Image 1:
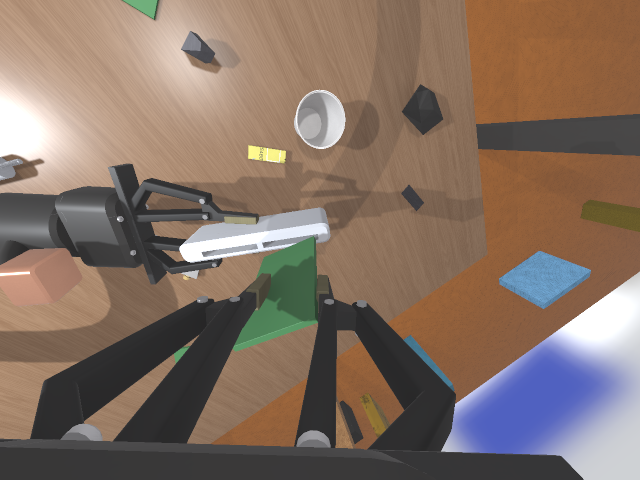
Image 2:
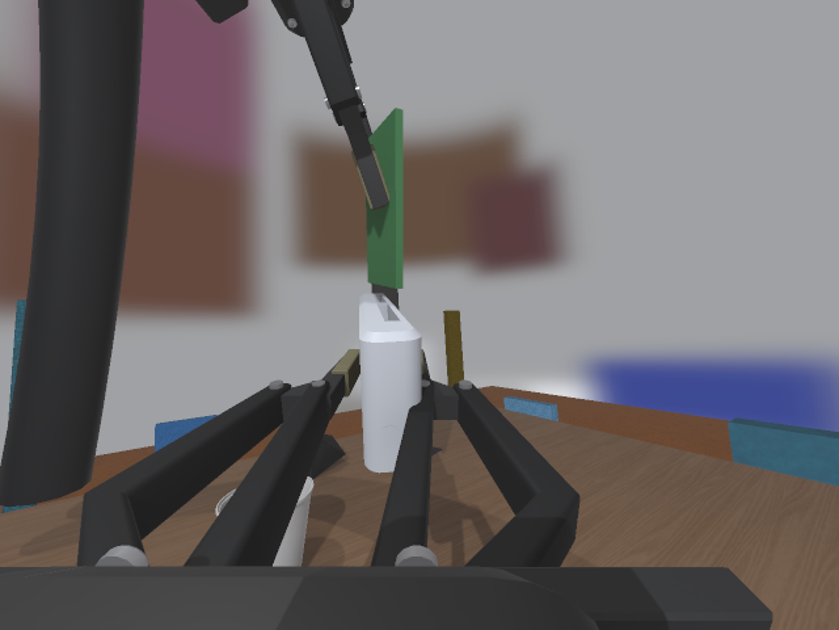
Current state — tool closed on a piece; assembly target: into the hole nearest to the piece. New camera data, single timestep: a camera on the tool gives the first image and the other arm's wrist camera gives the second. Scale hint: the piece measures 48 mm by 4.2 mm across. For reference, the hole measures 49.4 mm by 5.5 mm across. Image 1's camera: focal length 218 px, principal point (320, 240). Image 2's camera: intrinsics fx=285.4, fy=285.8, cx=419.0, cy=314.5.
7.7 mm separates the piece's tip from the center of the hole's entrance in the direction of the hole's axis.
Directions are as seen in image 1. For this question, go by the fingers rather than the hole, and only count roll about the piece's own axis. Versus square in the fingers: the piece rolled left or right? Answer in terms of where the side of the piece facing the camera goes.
left
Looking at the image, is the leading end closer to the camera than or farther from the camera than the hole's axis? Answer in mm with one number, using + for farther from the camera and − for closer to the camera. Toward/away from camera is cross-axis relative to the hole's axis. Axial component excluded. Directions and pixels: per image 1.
+3
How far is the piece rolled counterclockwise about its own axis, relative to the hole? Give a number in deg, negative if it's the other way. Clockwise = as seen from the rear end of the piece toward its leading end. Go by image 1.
+17
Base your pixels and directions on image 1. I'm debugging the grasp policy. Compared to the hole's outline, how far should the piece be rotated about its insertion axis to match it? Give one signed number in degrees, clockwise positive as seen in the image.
17°
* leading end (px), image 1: (289, 248)
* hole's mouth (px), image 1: (290, 241)
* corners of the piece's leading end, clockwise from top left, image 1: (263, 257), (313, 235), (315, 239), (266, 260)
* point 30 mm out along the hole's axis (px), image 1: (287, 259)
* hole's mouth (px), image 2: (378, 297)
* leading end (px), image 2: (383, 285)
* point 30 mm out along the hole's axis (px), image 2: (377, 248)
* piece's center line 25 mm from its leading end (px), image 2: (382, 243)
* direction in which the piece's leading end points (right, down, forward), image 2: [-0.01, 0.98, 0.19]
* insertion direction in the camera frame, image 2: [0.01, 0.99, 0.17]
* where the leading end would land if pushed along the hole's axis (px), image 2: (383, 297)
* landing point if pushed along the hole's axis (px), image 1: (290, 244)
